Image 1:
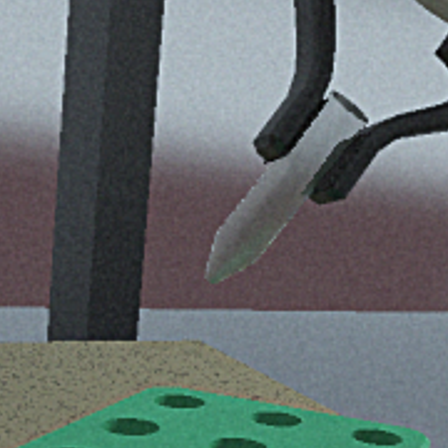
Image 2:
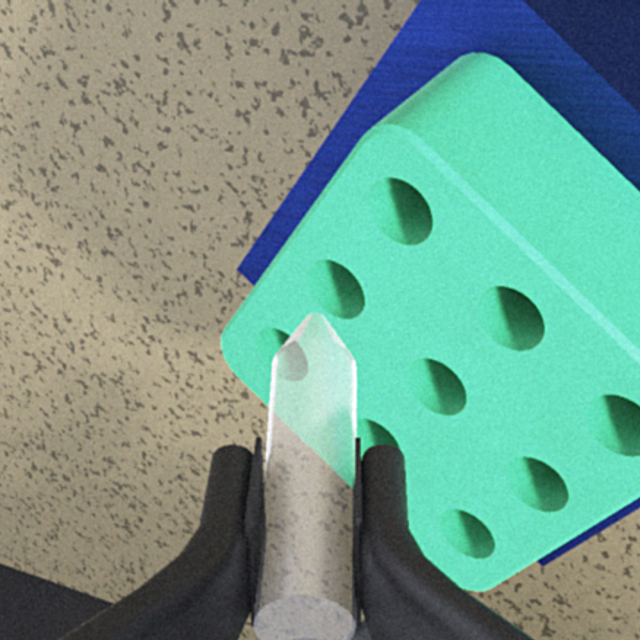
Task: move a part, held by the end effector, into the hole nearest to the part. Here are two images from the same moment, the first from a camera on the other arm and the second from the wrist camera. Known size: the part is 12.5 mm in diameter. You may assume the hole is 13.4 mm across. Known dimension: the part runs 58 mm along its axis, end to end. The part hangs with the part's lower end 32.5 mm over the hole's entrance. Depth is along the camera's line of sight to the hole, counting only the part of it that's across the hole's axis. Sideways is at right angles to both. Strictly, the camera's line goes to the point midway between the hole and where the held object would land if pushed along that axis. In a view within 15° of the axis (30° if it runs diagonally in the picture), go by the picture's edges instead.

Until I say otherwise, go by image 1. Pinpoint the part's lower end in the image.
(208, 280)

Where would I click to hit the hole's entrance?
(179, 401)

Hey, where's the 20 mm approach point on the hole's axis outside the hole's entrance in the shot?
(186, 326)

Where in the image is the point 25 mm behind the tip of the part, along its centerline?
(269, 205)

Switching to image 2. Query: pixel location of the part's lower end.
(315, 320)

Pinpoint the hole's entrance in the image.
(400, 211)

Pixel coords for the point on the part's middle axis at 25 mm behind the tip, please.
(311, 433)

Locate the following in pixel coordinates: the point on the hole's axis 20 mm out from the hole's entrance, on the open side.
(335, 269)

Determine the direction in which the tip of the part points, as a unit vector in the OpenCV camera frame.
[0.01, -0.69, 0.73]

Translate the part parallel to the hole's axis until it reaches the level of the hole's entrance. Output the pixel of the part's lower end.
(422, 220)

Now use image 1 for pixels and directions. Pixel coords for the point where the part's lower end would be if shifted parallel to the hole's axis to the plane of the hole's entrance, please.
(197, 402)

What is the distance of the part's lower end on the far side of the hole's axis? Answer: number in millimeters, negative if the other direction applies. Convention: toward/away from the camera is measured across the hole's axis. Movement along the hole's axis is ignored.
0.5

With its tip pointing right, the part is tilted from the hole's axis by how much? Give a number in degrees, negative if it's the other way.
-33

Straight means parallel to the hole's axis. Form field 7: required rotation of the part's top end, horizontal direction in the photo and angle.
Left, 33°

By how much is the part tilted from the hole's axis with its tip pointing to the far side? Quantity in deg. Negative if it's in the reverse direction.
-4

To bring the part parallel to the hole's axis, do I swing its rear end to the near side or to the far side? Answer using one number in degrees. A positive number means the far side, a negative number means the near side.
-4

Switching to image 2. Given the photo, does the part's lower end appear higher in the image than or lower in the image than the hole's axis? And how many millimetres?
3.8 mm lower

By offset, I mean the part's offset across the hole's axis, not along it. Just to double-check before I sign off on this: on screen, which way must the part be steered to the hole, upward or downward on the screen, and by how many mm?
Upward, 3.8 mm
